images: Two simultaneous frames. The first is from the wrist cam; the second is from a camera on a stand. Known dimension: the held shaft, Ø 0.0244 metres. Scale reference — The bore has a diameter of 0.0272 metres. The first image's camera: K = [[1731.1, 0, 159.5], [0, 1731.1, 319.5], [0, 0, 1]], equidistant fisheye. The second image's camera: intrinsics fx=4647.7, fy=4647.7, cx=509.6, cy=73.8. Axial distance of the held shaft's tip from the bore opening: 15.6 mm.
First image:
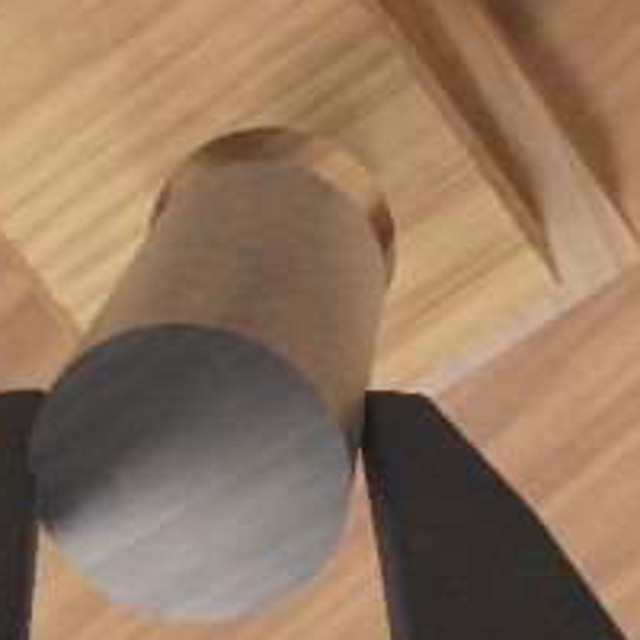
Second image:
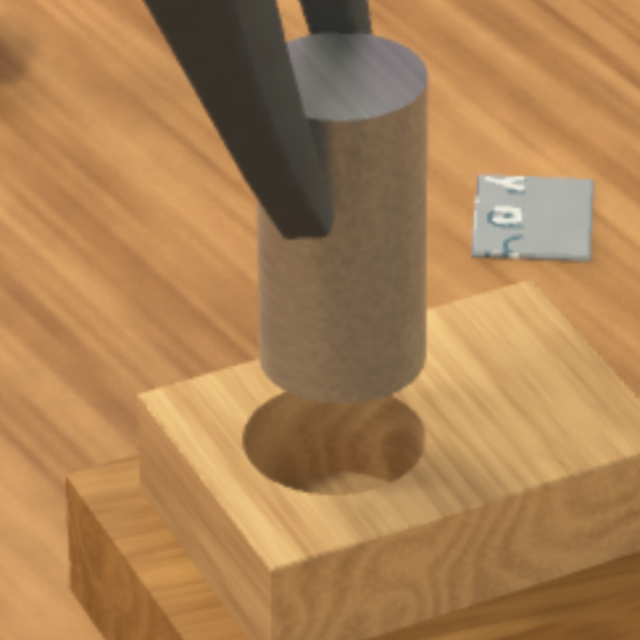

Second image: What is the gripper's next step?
Swing the held shaft's rear end 2° towards the camera, pivoting on its tip. Shift the held shaft 1.2 mm left. Then push it straight in.
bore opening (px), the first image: (271, 249)
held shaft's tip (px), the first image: (263, 280)
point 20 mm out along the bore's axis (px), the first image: (256, 306)
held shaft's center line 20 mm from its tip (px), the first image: (237, 349)
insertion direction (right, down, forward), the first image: [0.13, -0.32, 0.94]
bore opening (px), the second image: (334, 438)
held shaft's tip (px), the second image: (342, 356)
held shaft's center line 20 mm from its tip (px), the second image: (341, 240)
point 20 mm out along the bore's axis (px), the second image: (334, 328)
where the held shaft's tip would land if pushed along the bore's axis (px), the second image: (342, 440)
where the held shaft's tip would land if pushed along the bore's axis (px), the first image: (275, 237)
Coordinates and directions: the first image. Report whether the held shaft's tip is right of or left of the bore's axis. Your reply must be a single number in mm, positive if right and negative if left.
+0.1
